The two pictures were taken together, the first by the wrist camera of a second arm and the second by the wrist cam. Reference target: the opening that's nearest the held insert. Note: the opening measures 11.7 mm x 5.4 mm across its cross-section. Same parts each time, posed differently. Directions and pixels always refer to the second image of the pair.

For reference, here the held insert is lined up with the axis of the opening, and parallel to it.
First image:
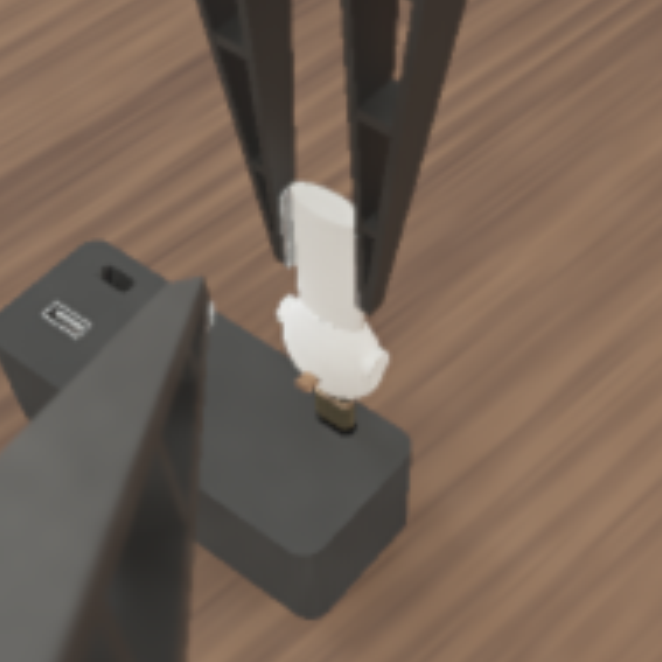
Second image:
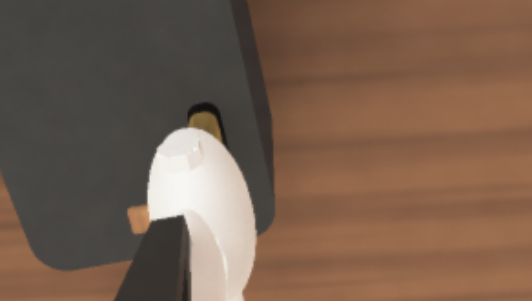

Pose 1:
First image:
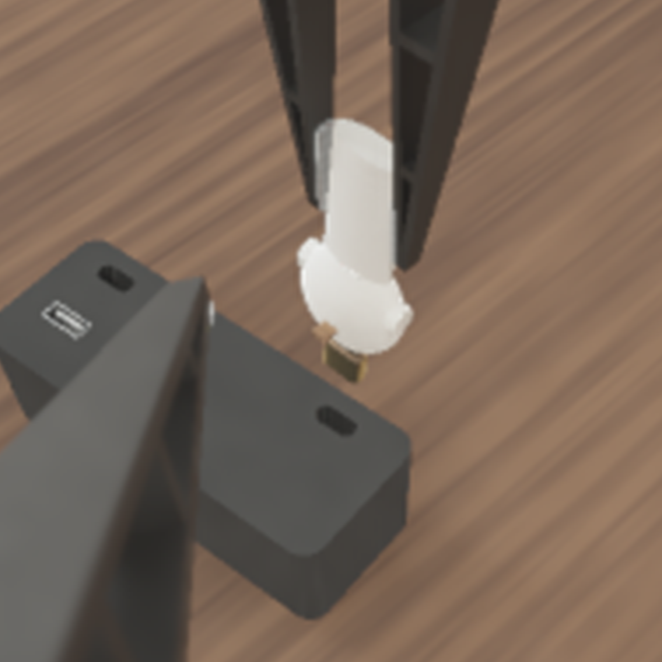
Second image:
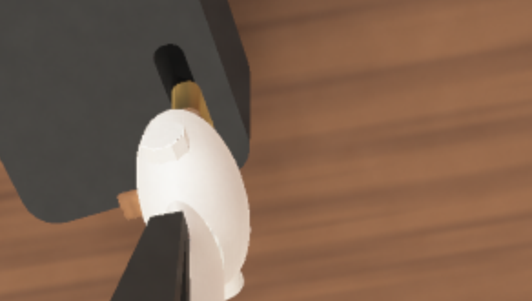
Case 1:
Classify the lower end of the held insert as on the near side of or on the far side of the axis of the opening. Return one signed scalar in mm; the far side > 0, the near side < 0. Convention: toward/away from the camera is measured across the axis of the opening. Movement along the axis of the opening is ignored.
-1.8
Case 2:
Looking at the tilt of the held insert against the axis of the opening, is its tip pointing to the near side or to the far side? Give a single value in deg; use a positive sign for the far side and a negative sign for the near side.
-5
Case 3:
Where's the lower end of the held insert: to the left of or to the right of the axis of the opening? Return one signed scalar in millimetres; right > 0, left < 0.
3.5
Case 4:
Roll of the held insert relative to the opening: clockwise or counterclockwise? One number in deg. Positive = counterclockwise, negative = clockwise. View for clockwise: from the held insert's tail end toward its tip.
-2
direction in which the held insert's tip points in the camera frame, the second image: [-0.07, -0.70, 0.71]
